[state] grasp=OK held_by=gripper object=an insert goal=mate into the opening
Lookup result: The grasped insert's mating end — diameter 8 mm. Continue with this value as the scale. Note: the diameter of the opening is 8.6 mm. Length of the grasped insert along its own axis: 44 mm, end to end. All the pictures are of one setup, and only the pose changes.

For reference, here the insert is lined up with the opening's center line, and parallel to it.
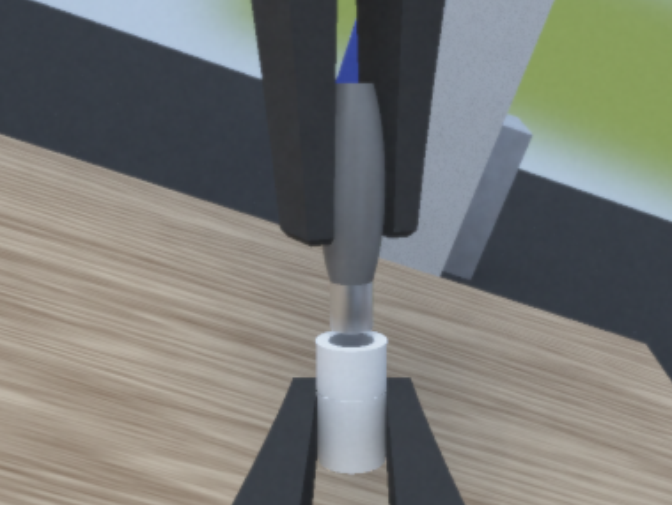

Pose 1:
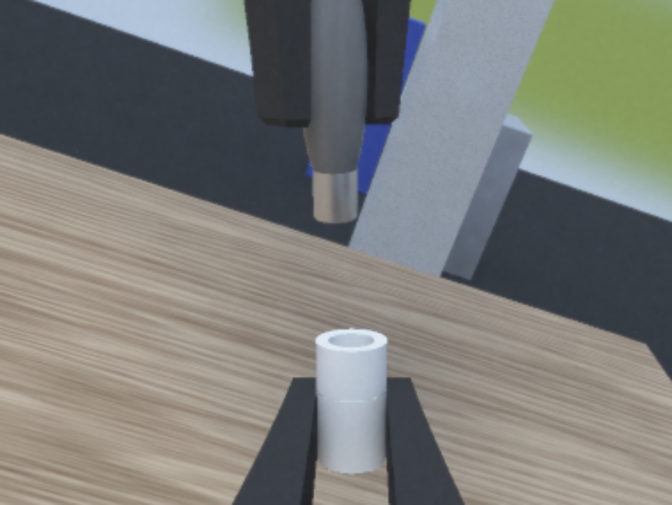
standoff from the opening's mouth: 22.0 mm

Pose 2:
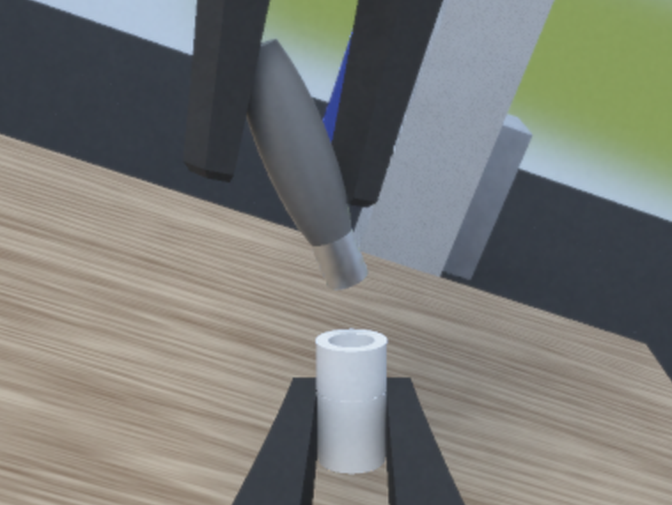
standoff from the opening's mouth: 11.2 mm

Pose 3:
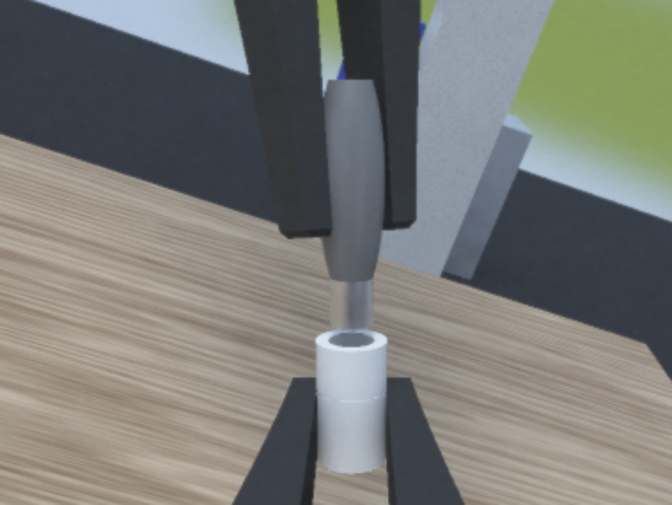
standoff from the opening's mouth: 2.9 mm

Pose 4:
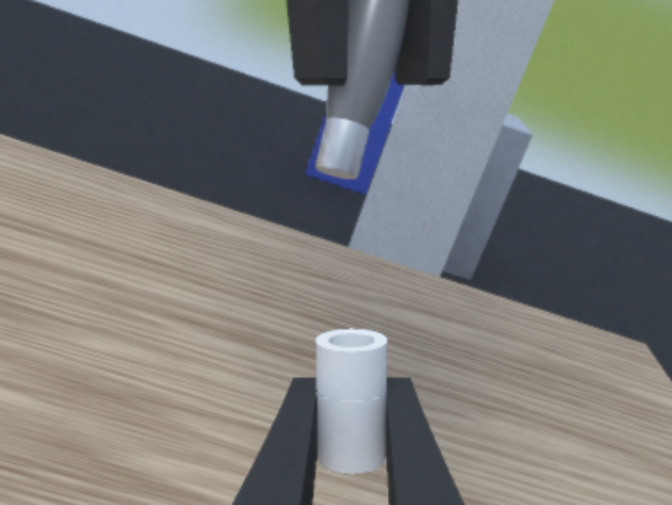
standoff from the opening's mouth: 30.0 mm

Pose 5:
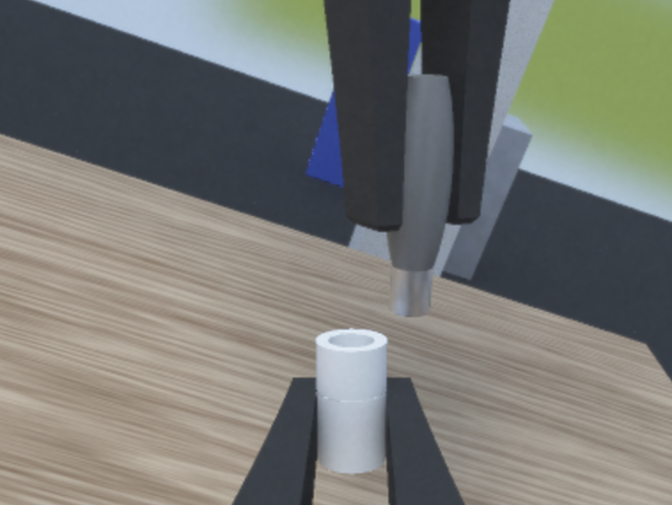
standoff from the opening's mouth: 3.7 mm

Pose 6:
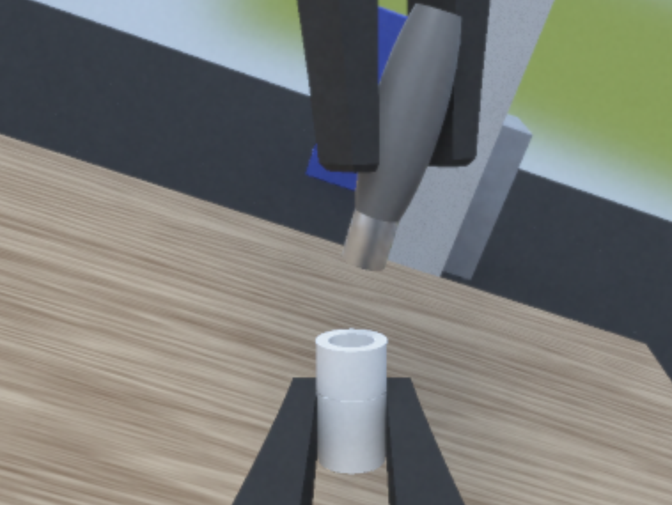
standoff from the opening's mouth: 15.4 mm

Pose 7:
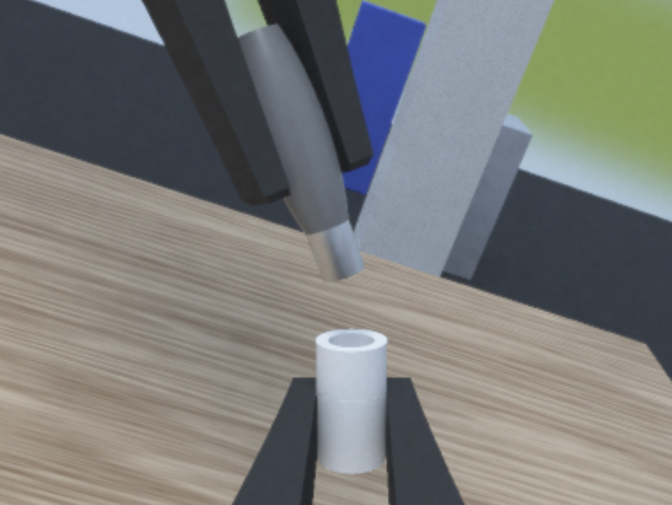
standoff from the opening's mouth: 13.0 mm
